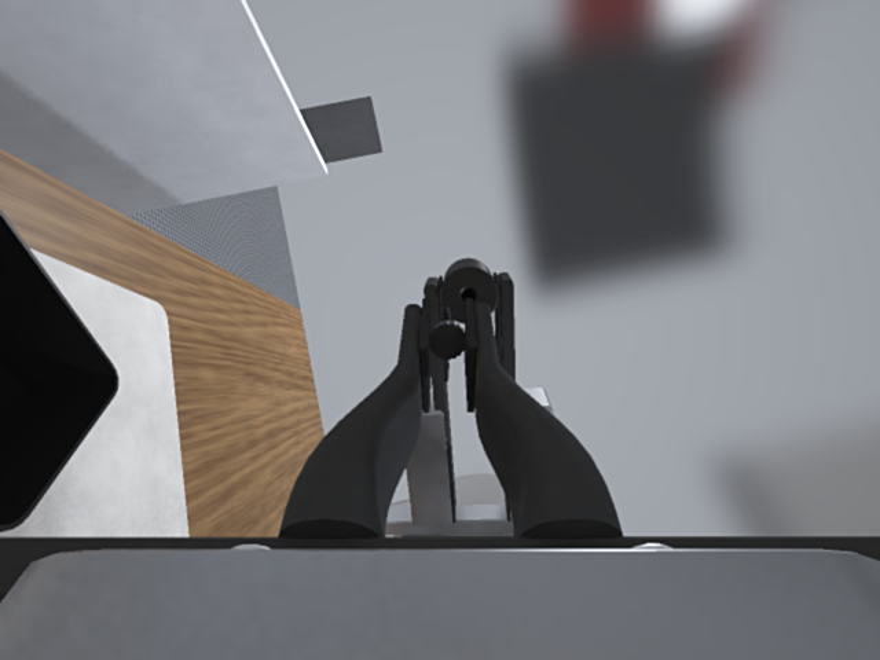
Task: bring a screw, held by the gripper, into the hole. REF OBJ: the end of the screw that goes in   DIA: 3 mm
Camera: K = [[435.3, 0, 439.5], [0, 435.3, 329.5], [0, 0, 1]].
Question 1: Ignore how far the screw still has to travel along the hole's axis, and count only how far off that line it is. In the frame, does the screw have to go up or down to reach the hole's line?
It has to go up in the frame.
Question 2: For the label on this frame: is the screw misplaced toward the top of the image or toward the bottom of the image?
Bottom
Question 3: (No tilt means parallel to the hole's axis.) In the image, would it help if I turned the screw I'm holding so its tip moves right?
Yes
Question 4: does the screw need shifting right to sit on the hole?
yes
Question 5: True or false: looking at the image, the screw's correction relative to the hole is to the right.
True
